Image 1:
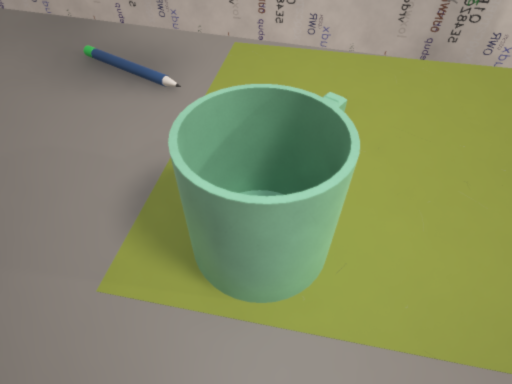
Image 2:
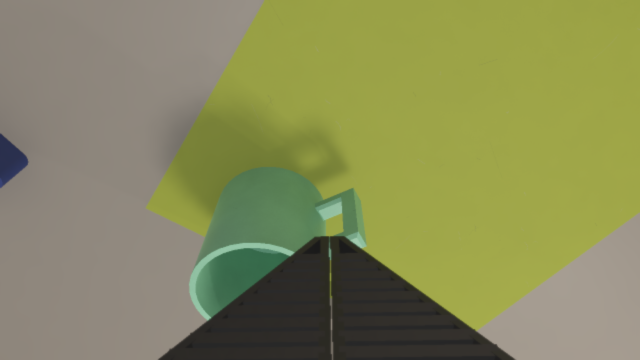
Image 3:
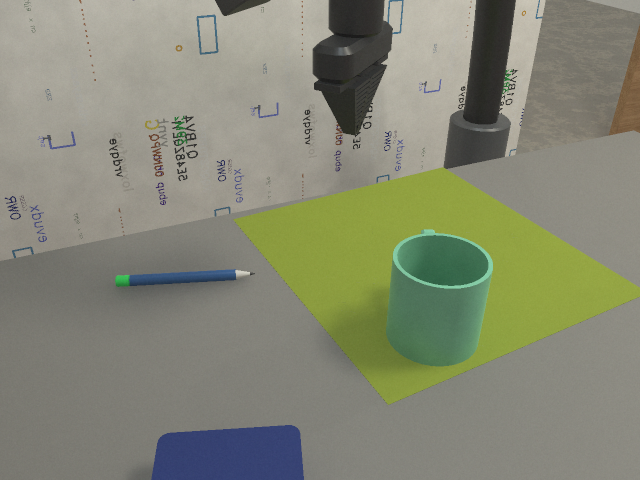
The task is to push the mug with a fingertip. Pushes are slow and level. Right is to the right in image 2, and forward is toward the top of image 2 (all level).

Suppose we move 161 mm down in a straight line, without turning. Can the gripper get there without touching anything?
No.
